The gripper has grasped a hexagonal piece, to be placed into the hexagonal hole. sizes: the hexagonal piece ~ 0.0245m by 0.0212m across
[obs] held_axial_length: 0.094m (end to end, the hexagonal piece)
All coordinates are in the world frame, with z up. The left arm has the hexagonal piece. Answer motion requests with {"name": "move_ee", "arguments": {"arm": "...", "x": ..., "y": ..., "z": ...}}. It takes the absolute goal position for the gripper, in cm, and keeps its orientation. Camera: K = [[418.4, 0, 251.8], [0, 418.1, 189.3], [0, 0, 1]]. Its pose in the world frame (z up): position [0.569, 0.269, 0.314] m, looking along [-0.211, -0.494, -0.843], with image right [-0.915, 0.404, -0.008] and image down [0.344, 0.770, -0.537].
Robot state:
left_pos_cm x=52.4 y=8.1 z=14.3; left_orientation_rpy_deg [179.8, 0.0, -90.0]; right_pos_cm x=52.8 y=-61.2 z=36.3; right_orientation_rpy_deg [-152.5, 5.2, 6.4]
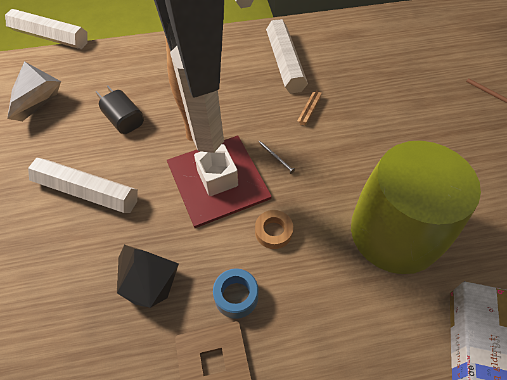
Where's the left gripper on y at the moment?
8.1 cm

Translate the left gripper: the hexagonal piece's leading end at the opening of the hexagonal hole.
{"name": "move_ee", "arguments": {"arm": "left", "x": 51.9, "y": 7.5, "z": 10.5}}

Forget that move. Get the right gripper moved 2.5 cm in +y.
{"name": "move_ee", "arguments": {"arm": "right", "x": 52.8, "y": -58.7, "z": 36.3}}
